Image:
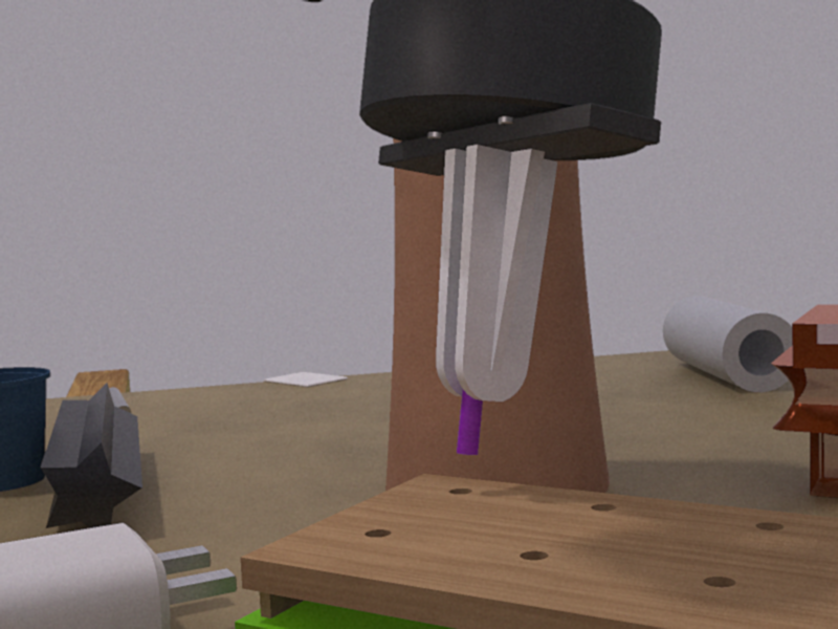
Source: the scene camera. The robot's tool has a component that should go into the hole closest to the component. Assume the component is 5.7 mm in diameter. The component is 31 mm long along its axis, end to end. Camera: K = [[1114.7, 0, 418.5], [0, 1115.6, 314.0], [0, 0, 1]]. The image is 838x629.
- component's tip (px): (467, 453)
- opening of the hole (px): (460, 491)
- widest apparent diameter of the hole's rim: 23 px
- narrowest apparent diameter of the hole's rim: 6 px
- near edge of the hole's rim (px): (460, 494)
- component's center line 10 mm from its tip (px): (470, 416)
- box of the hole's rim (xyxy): [449, 488, 472, 494]
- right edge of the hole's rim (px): (472, 490)
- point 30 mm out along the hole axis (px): (456, 381)
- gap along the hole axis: 10.6 mm
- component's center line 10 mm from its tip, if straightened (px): (465, 416)
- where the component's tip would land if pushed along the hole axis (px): (468, 492)

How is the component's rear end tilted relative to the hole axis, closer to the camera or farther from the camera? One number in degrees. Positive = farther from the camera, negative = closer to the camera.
8

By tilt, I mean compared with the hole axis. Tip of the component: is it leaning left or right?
Left.

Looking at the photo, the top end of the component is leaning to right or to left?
right
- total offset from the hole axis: 2.5 mm
